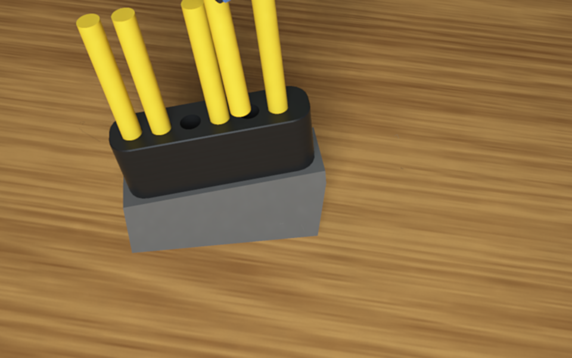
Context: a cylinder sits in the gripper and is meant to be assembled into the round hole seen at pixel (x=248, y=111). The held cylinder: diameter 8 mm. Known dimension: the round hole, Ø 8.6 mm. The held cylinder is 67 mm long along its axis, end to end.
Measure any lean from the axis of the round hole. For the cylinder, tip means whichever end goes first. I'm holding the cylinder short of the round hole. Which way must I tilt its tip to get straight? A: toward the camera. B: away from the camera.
B
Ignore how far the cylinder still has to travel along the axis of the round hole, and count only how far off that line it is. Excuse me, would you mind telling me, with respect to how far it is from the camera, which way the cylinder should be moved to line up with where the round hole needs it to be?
Farther from the camera
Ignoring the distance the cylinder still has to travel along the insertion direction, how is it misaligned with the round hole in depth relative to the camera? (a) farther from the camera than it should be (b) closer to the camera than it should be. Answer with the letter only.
b
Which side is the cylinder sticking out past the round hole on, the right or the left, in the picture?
left
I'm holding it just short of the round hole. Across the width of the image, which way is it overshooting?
To the left.
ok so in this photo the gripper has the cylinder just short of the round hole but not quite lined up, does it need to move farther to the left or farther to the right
farther to the right
